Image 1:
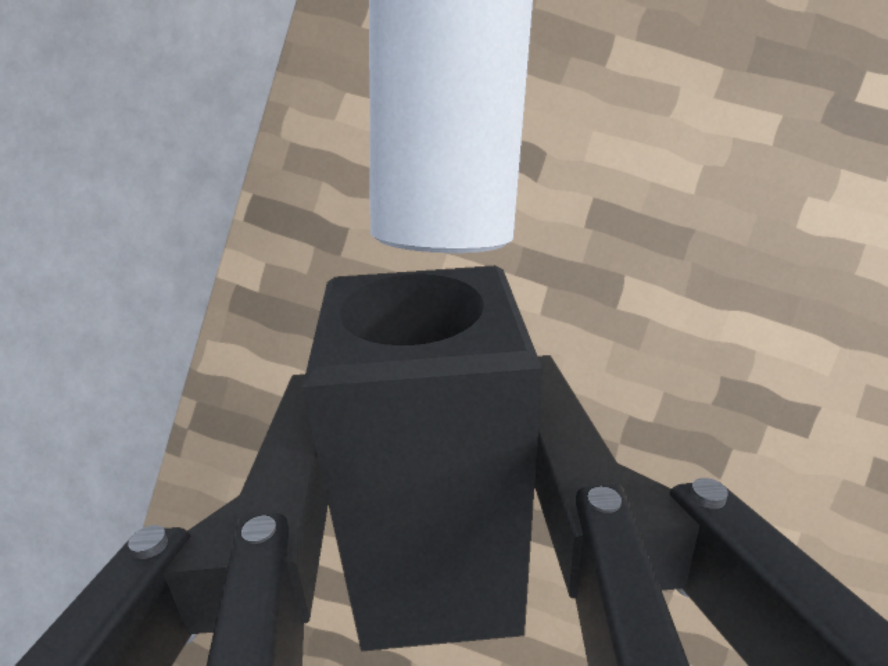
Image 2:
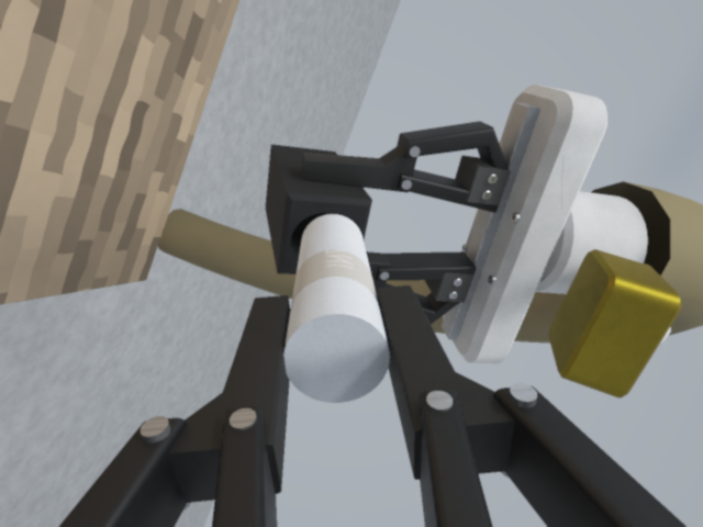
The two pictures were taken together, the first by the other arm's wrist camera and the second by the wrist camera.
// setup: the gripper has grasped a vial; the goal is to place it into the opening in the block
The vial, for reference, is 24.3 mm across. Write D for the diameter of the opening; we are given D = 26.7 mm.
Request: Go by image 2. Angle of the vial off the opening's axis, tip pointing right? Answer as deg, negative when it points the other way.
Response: 8

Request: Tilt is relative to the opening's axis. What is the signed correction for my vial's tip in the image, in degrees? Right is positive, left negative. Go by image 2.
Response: -8°

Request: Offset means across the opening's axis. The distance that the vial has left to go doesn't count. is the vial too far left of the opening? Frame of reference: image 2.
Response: no

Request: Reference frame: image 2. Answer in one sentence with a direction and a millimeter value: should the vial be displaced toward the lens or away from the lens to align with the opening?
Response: It should be displaced 4.8 mm away from the lens.

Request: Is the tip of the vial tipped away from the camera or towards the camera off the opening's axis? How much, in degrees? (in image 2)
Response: away, 11°

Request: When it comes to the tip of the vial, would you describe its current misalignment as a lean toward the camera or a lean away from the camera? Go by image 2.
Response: Away
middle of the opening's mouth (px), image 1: [411, 305]
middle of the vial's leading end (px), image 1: [441, 240]
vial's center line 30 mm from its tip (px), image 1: [449, 45]
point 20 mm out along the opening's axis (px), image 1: [402, 200]
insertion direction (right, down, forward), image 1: [0.05, 0.85, 0.52]
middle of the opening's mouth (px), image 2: [321, 242]
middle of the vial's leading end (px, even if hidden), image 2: [332, 243]
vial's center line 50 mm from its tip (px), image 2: [334, 301]
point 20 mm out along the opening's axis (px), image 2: [330, 264]
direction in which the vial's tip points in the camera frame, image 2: [-0.05, -0.38, 0.92]
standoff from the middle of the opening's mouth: 13.0 mm
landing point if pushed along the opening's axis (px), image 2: [326, 229]
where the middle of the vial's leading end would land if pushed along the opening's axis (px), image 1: [444, 306]

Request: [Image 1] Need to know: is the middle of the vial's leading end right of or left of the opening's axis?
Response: right

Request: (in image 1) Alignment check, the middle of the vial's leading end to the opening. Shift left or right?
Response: left

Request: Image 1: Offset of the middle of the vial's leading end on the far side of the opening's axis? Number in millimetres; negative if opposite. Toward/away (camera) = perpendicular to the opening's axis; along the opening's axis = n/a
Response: -0.9

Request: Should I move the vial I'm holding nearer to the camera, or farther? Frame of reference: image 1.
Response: I should move it farther.
